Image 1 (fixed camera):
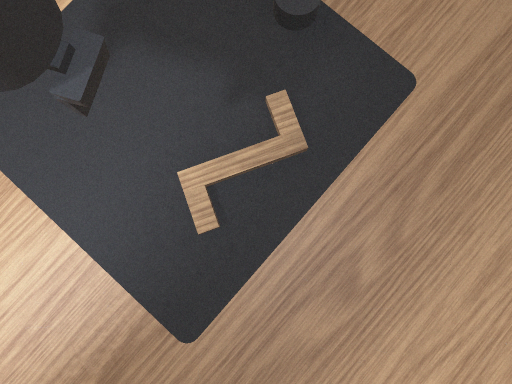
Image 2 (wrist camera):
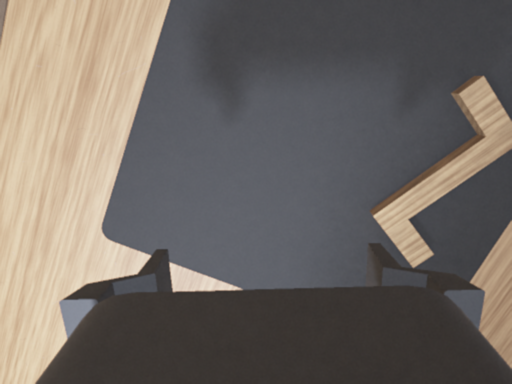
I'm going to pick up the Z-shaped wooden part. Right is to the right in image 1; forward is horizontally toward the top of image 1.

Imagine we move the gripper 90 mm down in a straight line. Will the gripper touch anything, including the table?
No.
